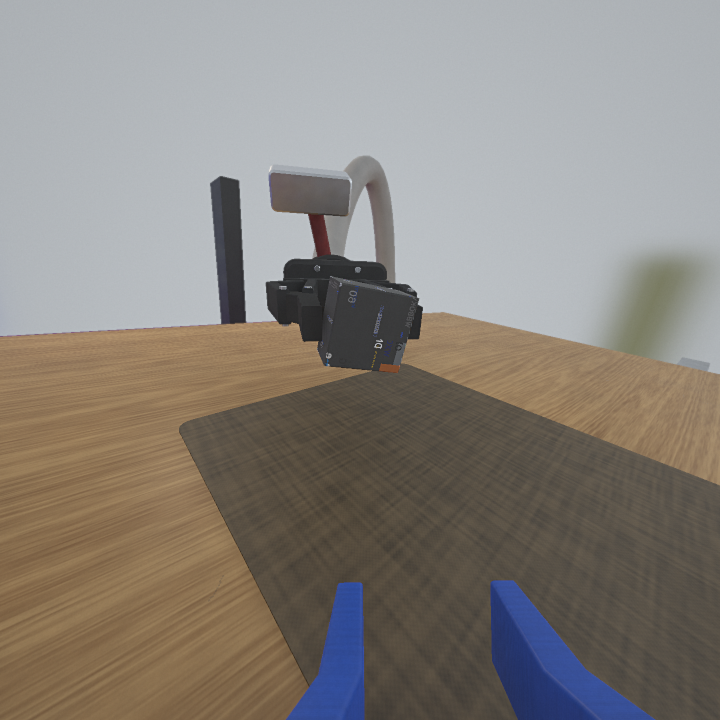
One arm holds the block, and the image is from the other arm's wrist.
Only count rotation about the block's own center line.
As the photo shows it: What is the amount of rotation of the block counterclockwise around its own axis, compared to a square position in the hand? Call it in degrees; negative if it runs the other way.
-10

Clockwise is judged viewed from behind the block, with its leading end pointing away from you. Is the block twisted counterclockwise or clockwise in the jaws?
Counterclockwise

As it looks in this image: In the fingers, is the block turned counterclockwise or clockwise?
Clockwise
